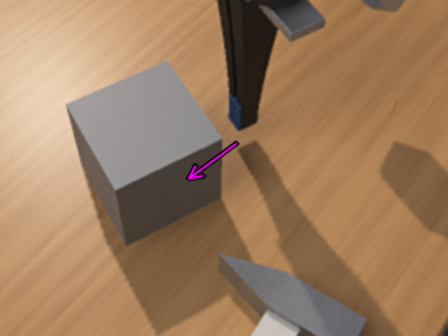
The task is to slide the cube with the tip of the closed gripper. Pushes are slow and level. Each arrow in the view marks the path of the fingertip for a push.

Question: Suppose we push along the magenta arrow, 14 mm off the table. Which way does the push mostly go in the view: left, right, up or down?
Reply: left

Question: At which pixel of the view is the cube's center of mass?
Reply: [146, 153]

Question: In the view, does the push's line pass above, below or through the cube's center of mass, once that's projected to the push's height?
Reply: Below it

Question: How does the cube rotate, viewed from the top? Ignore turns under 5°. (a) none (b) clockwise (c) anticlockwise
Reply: b
